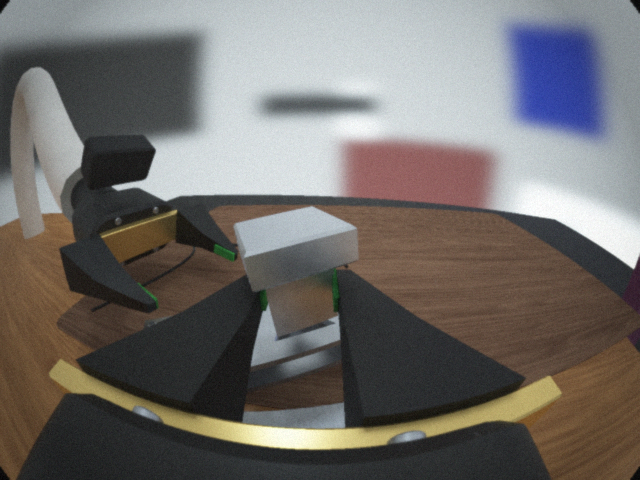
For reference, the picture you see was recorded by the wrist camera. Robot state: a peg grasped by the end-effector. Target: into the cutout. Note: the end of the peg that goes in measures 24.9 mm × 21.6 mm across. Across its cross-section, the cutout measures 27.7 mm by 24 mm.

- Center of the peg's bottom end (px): [301, 316]
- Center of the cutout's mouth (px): [299, 321]
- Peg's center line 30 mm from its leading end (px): [290, 248]
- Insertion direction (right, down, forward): [0.00, 0.93, 0.37]
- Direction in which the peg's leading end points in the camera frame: [0.10, 0.93, 0.36]
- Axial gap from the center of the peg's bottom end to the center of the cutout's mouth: 11.4 mm
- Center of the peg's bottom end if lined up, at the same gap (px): [298, 301]
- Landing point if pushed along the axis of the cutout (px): [303, 336]
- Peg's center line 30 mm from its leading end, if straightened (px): [298, 247]

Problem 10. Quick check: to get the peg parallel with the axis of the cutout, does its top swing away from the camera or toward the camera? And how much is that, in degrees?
Toward, 0.9 degrees

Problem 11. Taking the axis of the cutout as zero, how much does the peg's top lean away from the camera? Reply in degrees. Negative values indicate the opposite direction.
0.9

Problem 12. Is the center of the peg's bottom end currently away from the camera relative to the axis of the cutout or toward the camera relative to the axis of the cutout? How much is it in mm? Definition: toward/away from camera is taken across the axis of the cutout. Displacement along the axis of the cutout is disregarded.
Toward, 10.3 mm

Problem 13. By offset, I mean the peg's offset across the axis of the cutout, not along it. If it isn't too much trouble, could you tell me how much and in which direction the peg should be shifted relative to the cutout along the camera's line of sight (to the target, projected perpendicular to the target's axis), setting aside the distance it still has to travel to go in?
10.3 mm away from the camera

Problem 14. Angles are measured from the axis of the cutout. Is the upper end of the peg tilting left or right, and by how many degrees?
Left, 5.5 degrees

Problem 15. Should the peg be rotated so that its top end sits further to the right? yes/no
yes

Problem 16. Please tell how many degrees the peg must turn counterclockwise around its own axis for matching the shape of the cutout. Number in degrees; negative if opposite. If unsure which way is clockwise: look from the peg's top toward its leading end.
0.8
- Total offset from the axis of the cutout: 10.3 mm
